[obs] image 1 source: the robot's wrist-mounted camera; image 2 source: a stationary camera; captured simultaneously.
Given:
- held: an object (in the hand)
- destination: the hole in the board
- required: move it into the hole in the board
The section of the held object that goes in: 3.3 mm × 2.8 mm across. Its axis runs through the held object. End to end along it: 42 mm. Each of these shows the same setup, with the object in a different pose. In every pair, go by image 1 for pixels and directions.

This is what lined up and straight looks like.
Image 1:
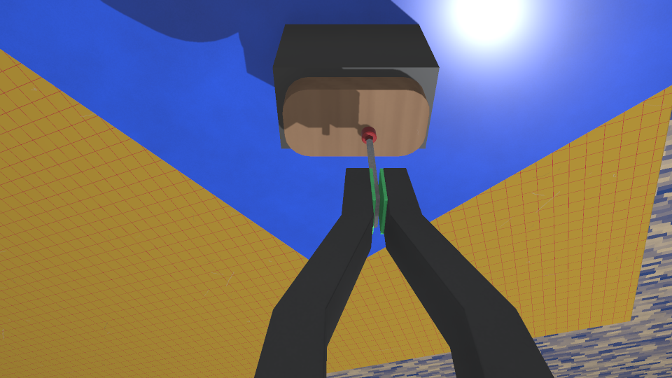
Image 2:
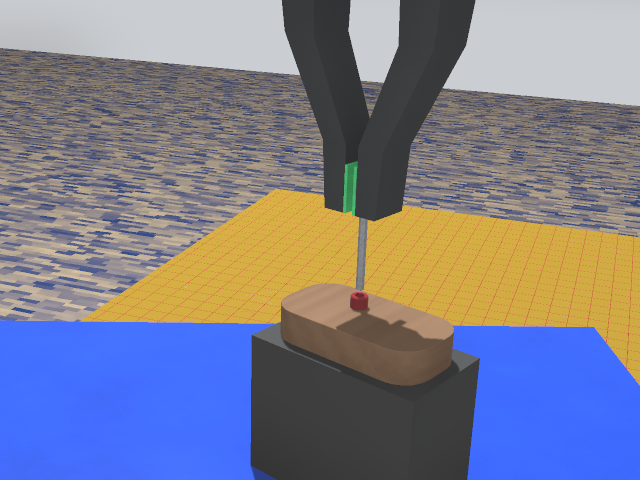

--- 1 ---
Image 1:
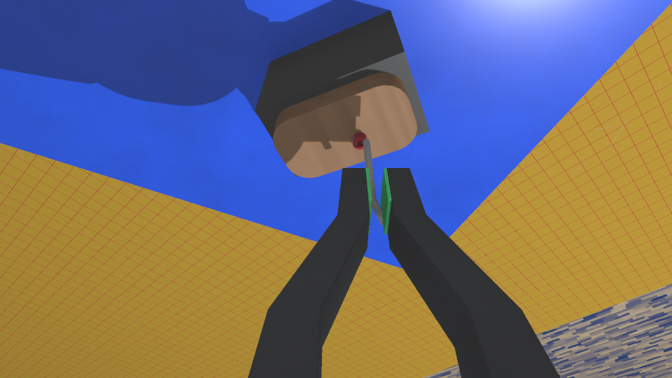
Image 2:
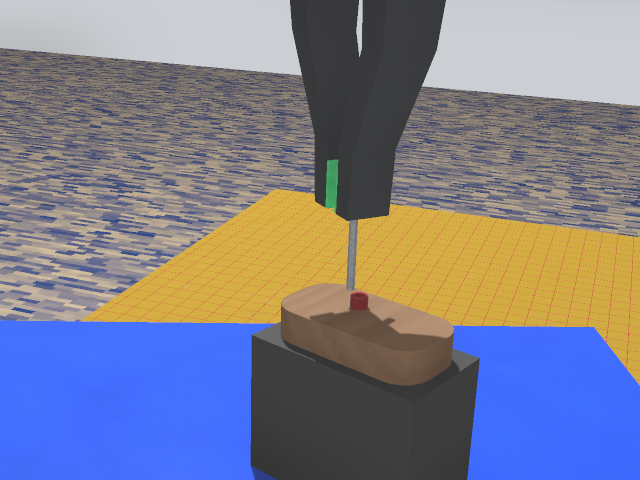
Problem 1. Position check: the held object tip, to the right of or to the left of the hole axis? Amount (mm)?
right, 2.9 mm

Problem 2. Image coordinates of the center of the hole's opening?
(360, 144)

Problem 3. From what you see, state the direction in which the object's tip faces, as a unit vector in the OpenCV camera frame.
[0.00, -0.65, 0.76]

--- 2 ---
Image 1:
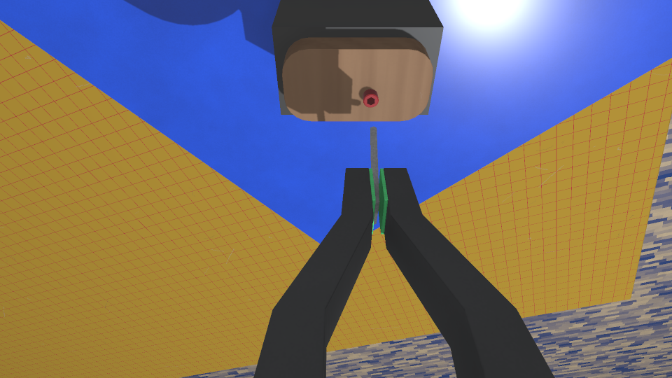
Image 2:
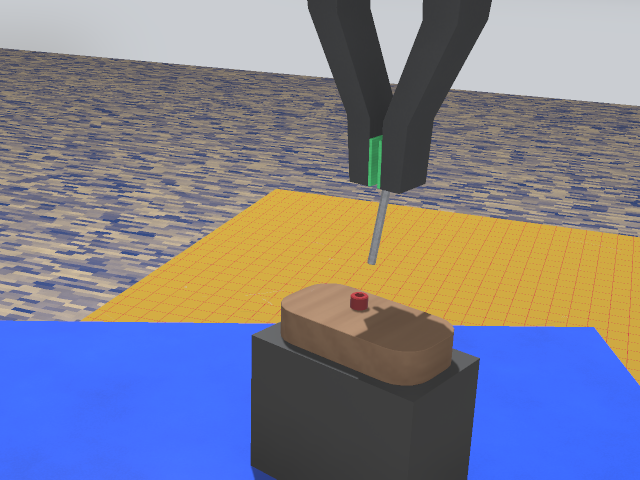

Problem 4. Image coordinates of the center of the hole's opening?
(370, 101)

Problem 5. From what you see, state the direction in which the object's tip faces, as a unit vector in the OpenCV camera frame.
[0.04, -0.80, 0.60]
